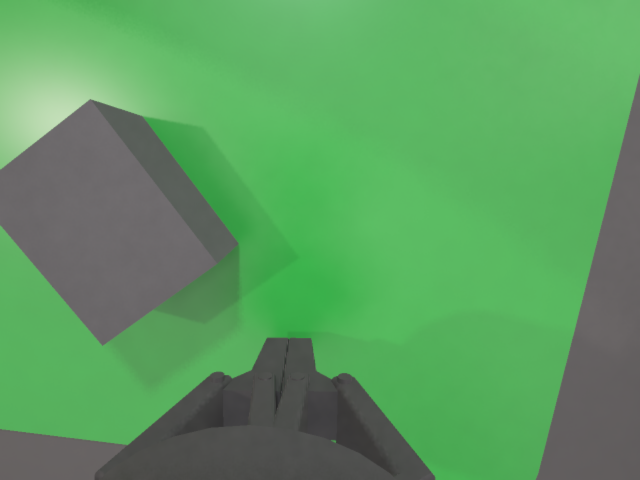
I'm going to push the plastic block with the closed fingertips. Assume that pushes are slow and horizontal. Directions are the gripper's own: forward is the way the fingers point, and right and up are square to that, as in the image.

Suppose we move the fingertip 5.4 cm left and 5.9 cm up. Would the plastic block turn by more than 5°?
Yes.

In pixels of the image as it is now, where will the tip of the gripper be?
[150, 212]
